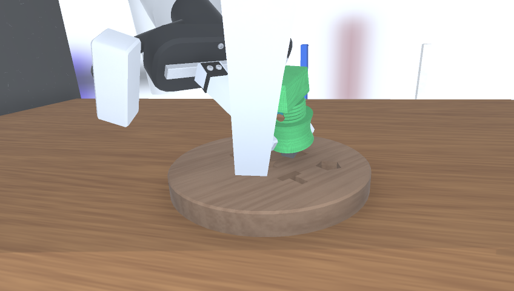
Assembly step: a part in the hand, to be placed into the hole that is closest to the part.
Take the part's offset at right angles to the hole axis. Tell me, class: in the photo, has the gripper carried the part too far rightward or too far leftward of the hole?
It has carried it too far leftward.
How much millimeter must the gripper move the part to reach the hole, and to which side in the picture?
4.4 mm to the right
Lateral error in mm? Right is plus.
-4.4 mm
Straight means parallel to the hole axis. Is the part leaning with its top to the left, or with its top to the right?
Top to the left
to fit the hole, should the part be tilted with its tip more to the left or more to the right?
left
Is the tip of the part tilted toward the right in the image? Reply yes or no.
yes
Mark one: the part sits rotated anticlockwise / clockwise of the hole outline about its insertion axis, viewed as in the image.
anticlockwise
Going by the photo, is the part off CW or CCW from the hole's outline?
It's off 21° CCW.
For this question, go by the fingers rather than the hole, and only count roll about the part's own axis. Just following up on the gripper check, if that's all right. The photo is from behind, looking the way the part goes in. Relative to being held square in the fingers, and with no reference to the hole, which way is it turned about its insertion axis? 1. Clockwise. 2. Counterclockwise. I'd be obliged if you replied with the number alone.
2
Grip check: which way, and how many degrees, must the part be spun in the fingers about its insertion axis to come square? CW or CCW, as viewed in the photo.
CW 22°
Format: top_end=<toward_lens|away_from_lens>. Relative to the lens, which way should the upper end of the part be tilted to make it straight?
top_end=away_from_lens
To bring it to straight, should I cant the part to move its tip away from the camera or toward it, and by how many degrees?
Tip toward the camera, 14°
